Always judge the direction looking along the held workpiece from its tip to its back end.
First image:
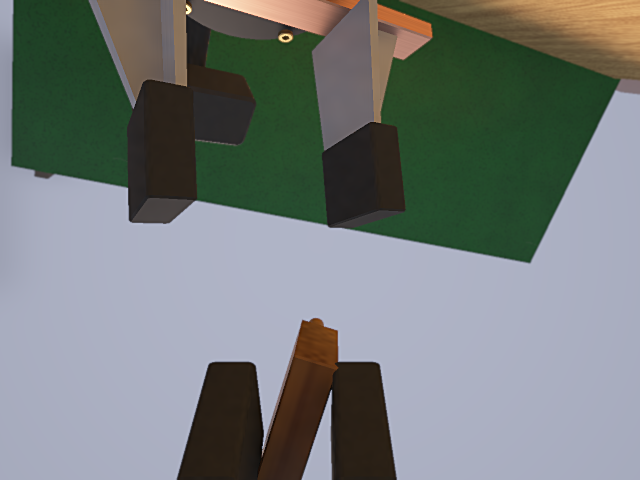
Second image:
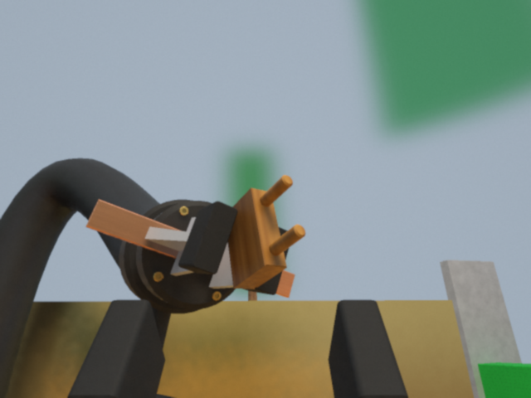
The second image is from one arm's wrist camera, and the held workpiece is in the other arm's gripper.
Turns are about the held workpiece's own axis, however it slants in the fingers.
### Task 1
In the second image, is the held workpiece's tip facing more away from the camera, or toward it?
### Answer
toward

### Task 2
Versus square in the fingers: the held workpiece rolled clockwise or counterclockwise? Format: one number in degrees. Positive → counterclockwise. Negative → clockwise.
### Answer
17.0
